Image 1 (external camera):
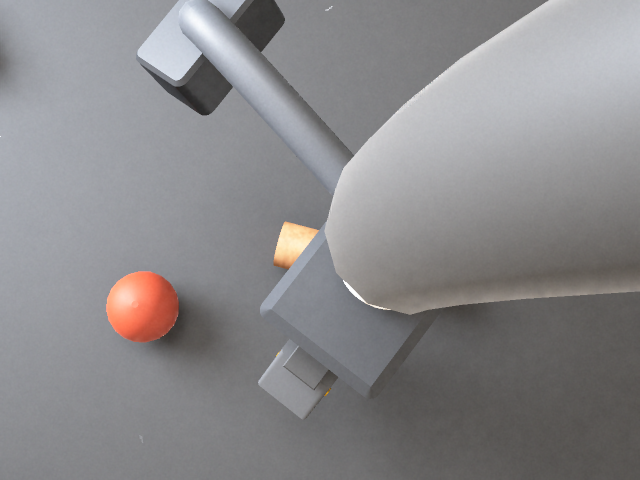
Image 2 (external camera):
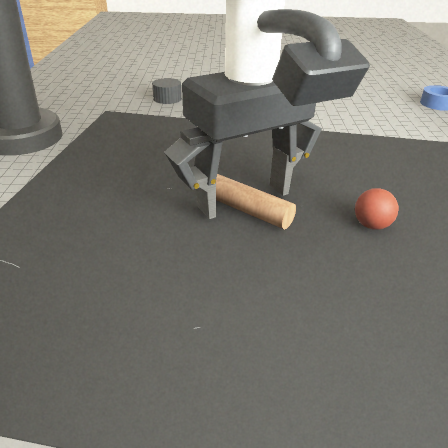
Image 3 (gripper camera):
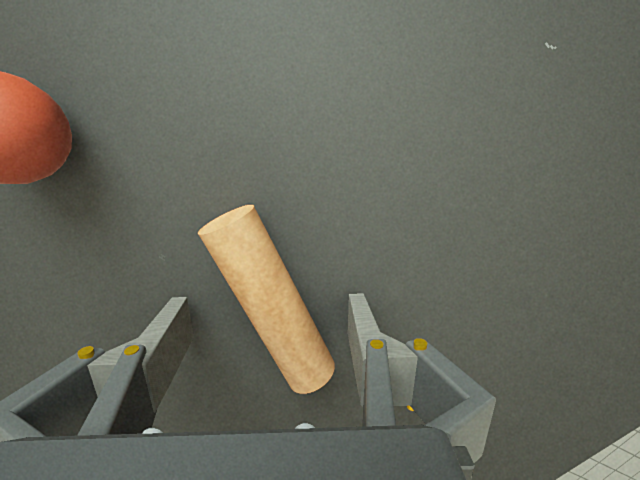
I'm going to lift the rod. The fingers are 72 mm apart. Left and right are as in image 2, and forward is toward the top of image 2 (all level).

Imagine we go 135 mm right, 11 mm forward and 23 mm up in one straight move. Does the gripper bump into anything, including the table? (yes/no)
yes
